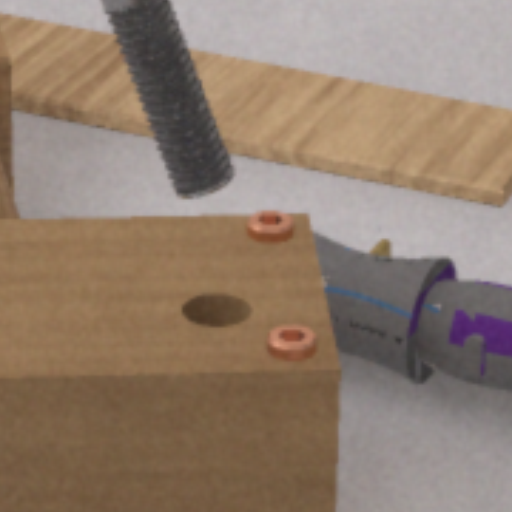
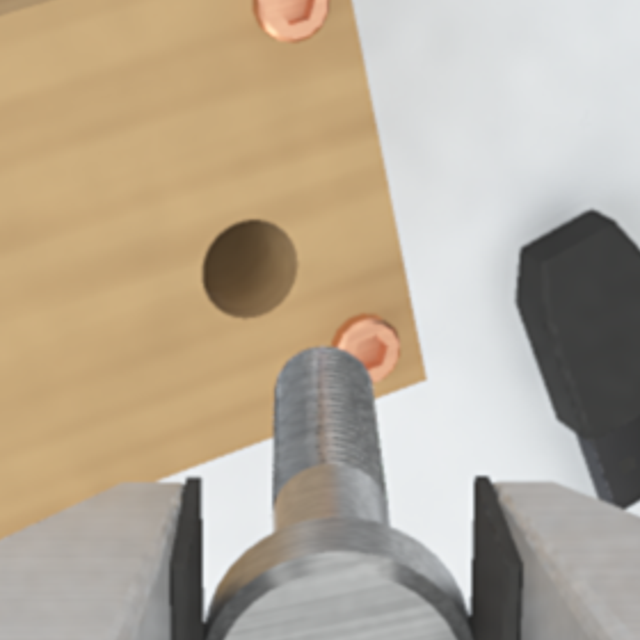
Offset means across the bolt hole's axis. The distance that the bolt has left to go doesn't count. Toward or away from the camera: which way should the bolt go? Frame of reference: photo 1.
Away from the camera

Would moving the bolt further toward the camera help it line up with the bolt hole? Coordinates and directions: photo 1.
No

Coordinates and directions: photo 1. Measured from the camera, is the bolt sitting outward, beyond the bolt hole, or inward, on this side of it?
Inward

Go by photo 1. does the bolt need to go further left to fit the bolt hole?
no

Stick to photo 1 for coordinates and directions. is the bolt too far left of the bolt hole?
yes

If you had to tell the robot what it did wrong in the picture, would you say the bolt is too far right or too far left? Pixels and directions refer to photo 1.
I'd say it's too far left.

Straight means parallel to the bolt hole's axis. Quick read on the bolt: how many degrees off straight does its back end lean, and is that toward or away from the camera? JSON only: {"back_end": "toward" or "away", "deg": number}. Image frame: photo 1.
{"back_end": "away", "deg": 5}

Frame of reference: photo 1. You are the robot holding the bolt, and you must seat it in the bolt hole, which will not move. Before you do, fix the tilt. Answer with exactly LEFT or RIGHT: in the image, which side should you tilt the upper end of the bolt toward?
RIGHT
